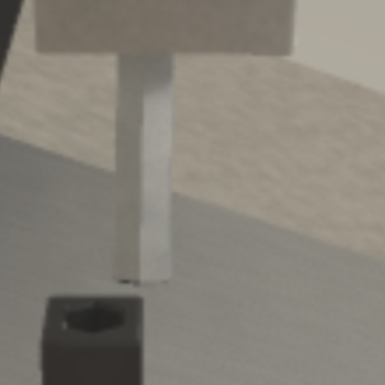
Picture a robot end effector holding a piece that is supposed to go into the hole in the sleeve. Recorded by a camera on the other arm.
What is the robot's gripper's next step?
Tilt the piece's tail end 15° to the near side, pivoting on its tip. Roll it 3° counterclockwise, as seen from its tail end. Move the piece 4 mm left. Then guide it straight in.
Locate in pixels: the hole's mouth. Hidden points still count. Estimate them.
[93, 316]
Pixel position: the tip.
[141, 280]
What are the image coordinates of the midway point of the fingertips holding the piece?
[165, 24]
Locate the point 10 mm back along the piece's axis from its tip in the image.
[144, 153]
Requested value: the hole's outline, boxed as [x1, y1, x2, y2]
[63, 303, 122, 330]
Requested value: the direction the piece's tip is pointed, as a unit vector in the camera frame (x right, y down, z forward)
[-0.03, 0.96, 0.27]
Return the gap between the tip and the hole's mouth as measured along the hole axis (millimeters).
3
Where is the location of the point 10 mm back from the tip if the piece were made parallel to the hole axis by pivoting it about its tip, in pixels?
[141, 160]
